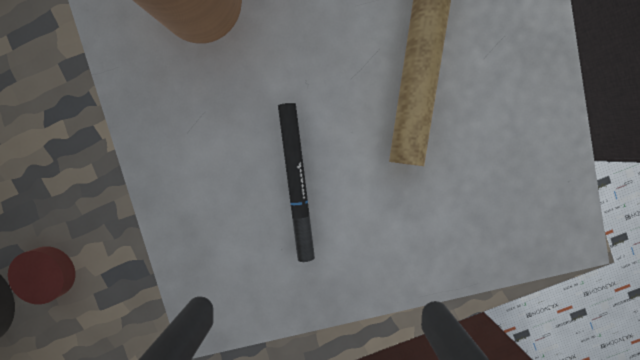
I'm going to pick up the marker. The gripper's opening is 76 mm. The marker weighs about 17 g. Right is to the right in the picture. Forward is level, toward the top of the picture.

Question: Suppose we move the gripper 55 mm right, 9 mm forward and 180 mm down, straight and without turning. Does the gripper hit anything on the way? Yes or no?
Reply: Yes

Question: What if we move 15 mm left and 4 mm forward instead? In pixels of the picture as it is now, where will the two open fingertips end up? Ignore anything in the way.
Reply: (175, 302) and (380, 306)

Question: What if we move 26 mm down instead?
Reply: (236, 280) and (400, 283)

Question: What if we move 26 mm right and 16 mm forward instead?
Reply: (285, 271) and (493, 275)

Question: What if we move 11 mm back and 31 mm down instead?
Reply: (239, 297) and (396, 300)

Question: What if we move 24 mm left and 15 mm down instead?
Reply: (172, 291) and (350, 295)

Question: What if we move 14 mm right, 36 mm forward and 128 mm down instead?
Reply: (290, 180) and (383, 182)

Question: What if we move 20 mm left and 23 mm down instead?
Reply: (190, 283) and (358, 286)
